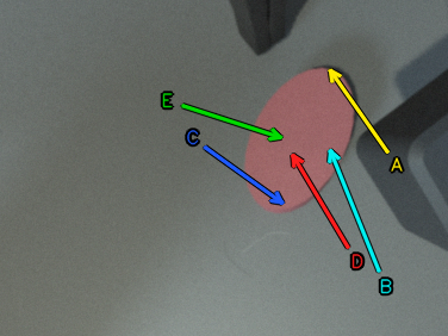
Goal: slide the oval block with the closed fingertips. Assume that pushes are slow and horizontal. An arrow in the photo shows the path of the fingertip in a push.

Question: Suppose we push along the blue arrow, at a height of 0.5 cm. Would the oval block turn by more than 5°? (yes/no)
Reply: yes
